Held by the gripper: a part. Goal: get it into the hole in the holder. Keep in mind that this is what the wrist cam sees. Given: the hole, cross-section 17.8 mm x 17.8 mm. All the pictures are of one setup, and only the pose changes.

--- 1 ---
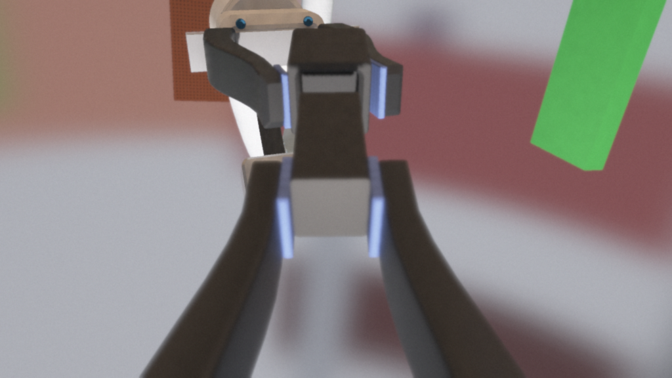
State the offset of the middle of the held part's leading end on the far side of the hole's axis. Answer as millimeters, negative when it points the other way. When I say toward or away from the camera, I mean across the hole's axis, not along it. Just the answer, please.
0.0
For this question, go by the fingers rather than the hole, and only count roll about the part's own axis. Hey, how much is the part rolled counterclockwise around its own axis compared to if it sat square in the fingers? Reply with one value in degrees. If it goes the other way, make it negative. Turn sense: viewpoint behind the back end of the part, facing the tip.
0
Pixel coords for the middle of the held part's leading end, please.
[329, 118]
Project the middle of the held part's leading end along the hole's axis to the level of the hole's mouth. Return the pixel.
[329, 100]
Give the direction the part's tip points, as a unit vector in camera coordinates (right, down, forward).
[-0.02, -0.63, 0.78]

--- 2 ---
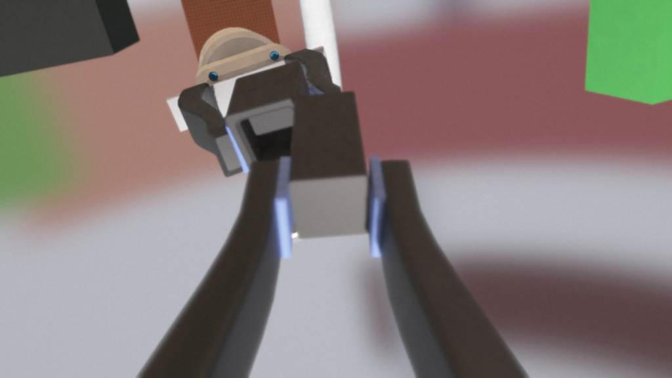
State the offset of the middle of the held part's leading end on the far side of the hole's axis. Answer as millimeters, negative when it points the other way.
-14.7
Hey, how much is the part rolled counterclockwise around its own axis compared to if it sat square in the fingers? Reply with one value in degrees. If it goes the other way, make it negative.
4
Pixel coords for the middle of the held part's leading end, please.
[327, 119]
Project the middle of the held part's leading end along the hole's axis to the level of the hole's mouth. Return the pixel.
[325, 100]
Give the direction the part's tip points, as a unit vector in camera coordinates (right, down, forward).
[-0.04, -0.62, 0.78]

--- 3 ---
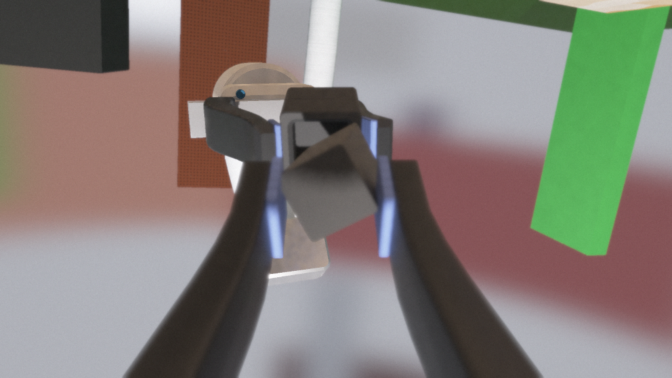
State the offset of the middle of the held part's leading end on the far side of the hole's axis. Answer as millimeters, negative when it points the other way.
0.4
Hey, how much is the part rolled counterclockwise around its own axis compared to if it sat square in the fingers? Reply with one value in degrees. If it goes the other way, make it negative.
29
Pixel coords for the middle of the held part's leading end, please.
[344, 160]
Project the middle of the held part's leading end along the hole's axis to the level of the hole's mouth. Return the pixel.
[344, 150]
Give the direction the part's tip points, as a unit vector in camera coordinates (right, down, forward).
[0.12, -0.25, 0.96]

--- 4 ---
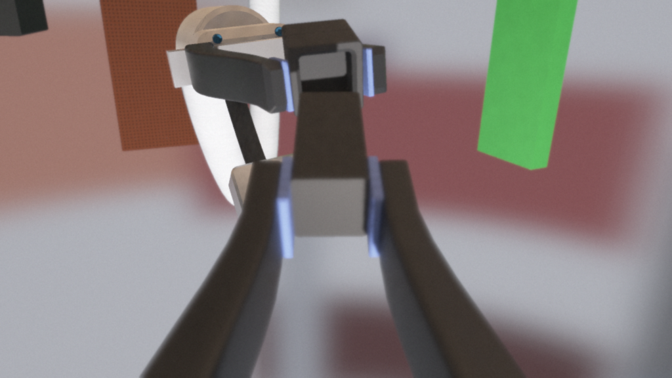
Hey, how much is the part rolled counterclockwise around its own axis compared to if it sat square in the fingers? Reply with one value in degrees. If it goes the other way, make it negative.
0
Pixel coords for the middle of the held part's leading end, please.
[329, 118]
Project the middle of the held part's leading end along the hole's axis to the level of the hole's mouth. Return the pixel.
[316, 82]
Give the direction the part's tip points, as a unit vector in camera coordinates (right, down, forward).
[-0.02, -0.63, 0.78]

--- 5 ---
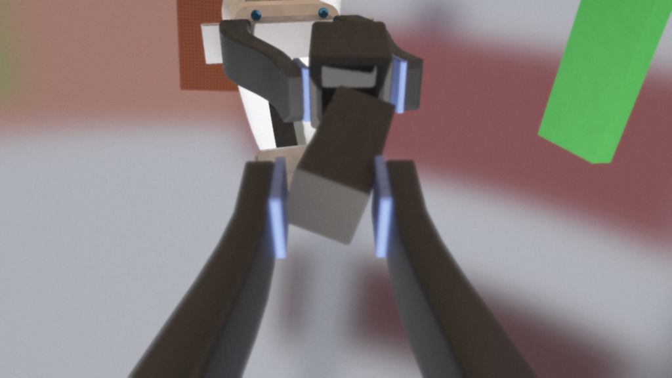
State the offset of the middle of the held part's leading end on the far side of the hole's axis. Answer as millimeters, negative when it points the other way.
1.2
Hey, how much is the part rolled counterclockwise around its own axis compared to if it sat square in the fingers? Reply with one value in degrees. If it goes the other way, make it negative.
-15
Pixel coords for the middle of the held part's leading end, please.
[359, 119]
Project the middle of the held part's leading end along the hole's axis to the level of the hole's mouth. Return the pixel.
[357, 98]
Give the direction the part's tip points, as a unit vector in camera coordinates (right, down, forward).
[0.24, -0.62, 0.75]

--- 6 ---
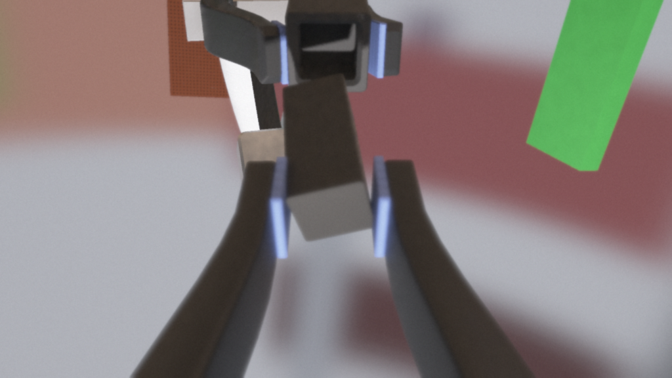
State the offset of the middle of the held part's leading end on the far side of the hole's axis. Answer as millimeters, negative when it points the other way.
7.1
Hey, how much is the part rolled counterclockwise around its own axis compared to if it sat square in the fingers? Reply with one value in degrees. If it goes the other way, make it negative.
13
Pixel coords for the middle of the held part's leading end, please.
[319, 104]
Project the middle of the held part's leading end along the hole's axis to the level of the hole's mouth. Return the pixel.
[320, 76]
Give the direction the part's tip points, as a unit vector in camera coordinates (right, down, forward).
[-0.10, -0.74, 0.66]

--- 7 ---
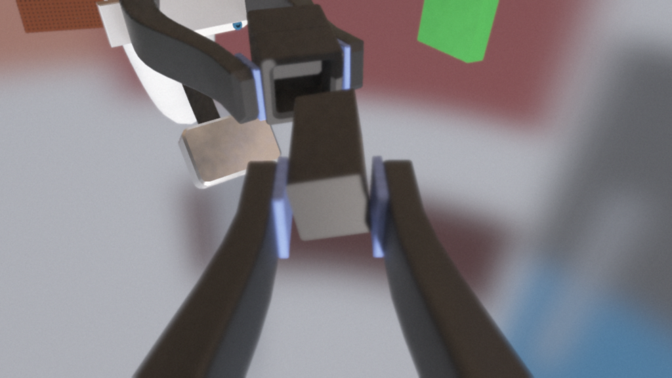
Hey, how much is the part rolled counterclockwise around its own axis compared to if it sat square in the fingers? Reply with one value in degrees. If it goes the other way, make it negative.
10
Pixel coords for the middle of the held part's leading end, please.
[329, 118]
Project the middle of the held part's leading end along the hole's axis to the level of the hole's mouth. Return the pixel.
[316, 86]
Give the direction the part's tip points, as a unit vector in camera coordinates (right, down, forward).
[-0.02, -0.63, 0.78]

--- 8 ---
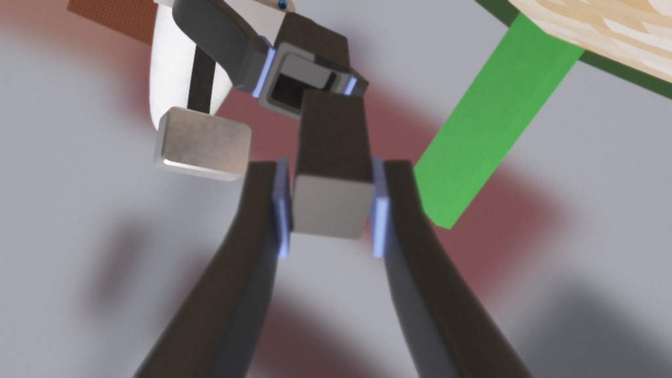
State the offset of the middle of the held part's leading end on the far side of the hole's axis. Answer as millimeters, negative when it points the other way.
-3.4
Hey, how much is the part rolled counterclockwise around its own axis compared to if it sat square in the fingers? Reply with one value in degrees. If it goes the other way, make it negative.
-10
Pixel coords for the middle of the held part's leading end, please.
[329, 118]
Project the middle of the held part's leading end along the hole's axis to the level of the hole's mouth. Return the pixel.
[329, 79]
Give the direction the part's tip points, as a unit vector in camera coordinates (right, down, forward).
[-0.02, -0.63, 0.78]
